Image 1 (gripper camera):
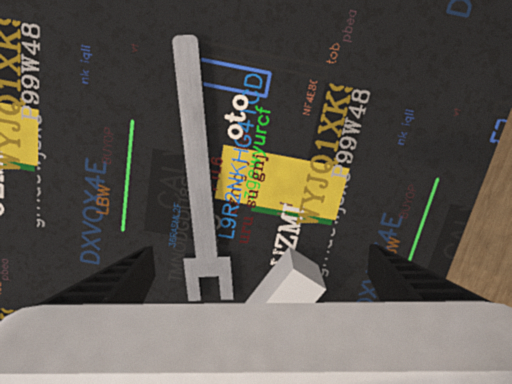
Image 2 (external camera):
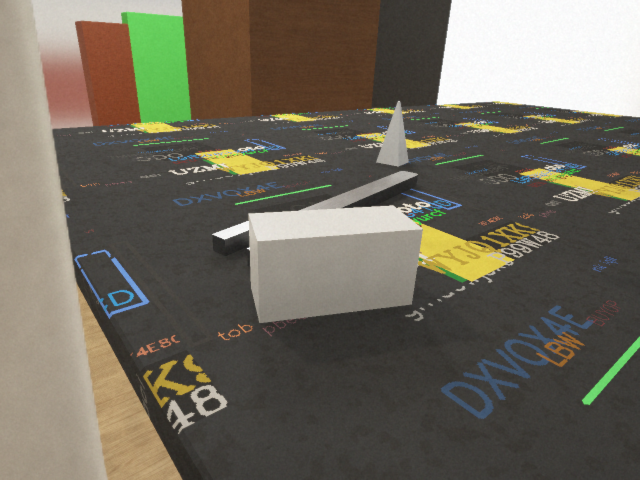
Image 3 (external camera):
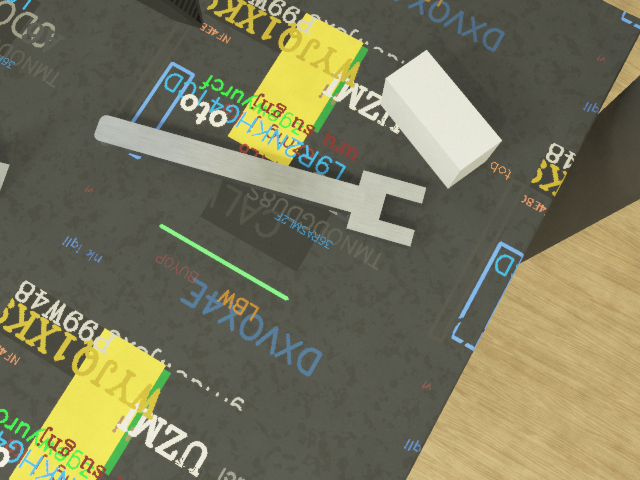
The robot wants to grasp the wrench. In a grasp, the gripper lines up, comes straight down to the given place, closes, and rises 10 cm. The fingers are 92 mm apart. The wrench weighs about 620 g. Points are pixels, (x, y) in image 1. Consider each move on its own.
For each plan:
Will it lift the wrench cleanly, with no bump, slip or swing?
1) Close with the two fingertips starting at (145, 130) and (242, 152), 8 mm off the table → No.
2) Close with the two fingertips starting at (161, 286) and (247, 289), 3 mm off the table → No.
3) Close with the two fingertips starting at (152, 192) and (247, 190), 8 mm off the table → Yes.
